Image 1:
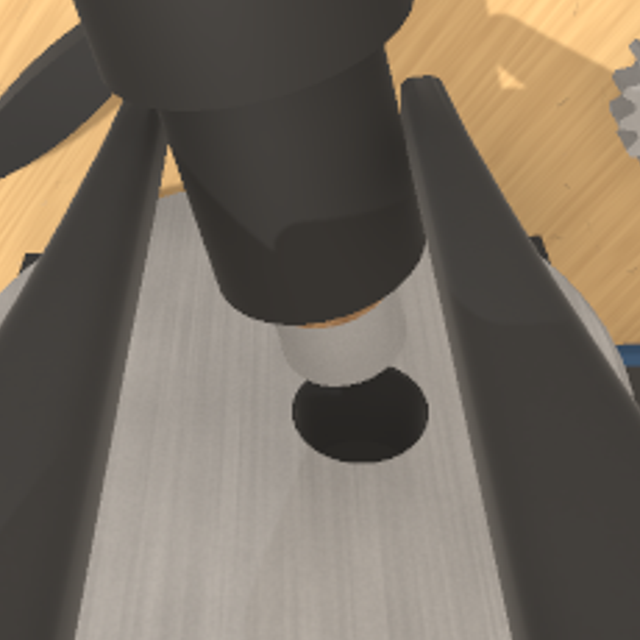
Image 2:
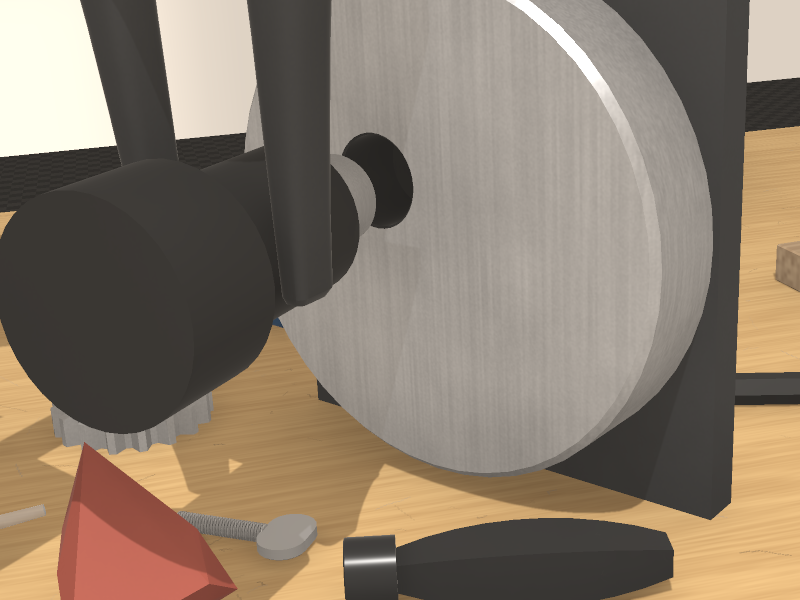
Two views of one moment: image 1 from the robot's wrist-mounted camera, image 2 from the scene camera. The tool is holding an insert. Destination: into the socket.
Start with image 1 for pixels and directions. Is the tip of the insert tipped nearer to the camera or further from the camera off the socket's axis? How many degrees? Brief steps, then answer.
If it were straight, the insert would be seen about 48° from end-on
It's seen about 48° from end-on
Its back end leans 48 - 48 = 0°
So: 0°
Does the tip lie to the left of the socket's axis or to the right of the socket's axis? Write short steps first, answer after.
Tip at (346, 341), socket at (360, 409)
Gap along the axis ≈ 16.2 mm
Pushed straight in, it lands at (347, 409)
Its miss has a component of 13.1 px to the left
Scale that way ≈ 5.55 px/mm
Offset = 13.1 / 5.55 = 2.4 mm
So: left
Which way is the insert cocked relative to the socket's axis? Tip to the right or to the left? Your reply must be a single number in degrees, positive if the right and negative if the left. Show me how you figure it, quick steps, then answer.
Tip at (346, 341)
50 mm back along its center line: (277, 98)
If it were straight, that would be at (343, 89)
The difference has a component of 66.4 px to the left
At about 6.58 px/mm, that's 66.4 / 6.58 = 10.1 mm
Its back end leans asin(10.1 / 50) = 12° that way, so its tip points to the right
So: +12
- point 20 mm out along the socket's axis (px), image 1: (359, 323)
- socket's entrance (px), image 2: (375, 181)
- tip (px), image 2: (338, 196)
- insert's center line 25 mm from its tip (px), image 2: (281, 224)
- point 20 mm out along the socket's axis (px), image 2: (320, 199)
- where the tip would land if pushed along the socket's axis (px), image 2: (382, 182)
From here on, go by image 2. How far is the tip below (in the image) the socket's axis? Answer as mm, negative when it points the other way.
+0.8
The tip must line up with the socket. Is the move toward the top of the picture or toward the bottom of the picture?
up
